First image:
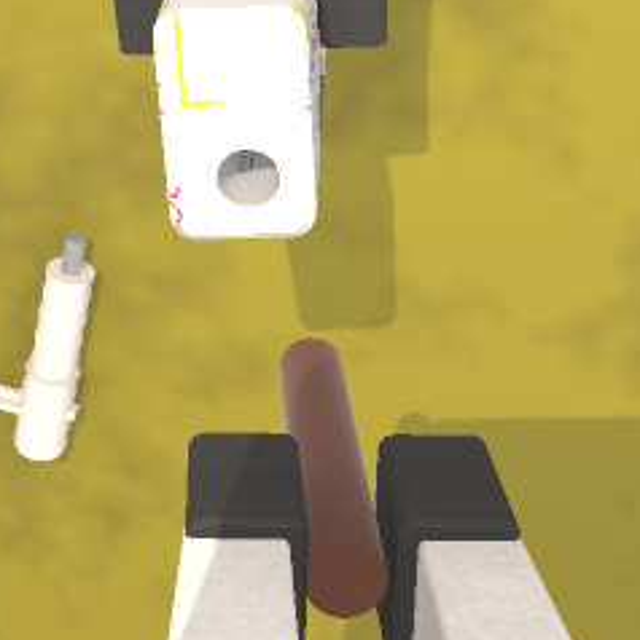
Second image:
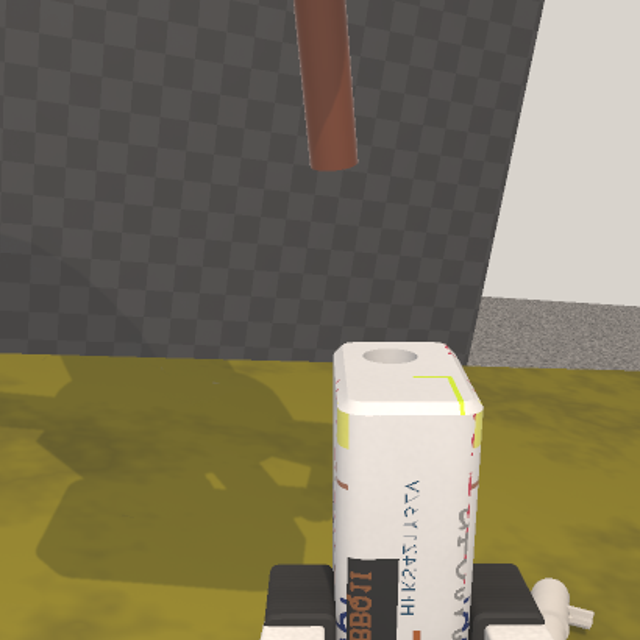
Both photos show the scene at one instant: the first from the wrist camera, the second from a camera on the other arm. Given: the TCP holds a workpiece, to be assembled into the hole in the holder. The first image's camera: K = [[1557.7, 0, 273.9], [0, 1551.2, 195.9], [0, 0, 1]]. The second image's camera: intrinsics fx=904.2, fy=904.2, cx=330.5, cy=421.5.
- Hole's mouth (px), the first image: (248, 178)
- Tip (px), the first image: (311, 367)
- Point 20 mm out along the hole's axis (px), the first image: (235, 260)
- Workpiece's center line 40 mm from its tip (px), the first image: (341, 553)
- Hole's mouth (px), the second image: (390, 356)
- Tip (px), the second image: (334, 164)
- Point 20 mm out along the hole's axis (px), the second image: (394, 206)
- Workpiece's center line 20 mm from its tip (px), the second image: (320, 6)
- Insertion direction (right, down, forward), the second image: [0.00, 0.94, 0.34]
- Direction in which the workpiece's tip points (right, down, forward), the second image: [0.09, 0.86, 0.51]
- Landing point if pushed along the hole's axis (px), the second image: (333, 336)
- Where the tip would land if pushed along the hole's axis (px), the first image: (317, 257)
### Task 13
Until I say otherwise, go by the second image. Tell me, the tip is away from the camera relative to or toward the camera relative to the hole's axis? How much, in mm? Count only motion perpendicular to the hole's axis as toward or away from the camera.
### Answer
Away, 10.3 mm
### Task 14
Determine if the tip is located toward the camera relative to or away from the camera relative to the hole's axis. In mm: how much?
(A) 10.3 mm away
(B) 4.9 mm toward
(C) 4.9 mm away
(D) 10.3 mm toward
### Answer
A
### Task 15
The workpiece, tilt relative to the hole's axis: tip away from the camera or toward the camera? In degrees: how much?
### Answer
Away, 10 degrees
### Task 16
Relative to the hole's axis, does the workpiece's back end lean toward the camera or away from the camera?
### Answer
Toward
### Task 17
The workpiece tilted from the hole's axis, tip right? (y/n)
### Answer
Yes
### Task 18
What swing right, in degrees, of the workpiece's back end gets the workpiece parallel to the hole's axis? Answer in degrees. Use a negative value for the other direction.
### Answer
+5
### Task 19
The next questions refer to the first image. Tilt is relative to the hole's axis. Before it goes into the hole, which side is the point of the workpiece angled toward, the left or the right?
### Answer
It's angled toward the left.
